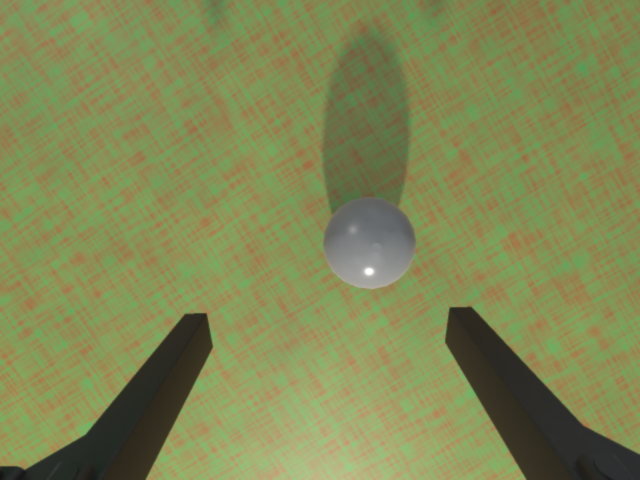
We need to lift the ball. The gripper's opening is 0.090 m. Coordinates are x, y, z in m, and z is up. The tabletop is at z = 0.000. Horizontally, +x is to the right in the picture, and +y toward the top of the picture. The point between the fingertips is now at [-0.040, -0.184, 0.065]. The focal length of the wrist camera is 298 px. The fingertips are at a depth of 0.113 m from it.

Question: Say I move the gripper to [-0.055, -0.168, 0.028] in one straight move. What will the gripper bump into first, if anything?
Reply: The ball

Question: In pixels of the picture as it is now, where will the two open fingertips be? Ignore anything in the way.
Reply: [207, 270] and [387, 266]

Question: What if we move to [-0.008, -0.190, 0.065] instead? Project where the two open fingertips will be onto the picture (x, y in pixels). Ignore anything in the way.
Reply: [294, 345] and [531, 339]

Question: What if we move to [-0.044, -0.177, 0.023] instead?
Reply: [233, 287] and [406, 282]

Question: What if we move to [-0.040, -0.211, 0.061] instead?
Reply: [216, 391] and [439, 387]

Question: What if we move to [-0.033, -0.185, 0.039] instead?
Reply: [245, 311] and [438, 306]

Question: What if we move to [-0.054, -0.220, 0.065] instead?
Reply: [178, 419] and [408, 414]

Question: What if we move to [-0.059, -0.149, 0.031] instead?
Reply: [195, 233] and [380, 228]

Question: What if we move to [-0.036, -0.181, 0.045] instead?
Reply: [236, 307] and [438, 302]
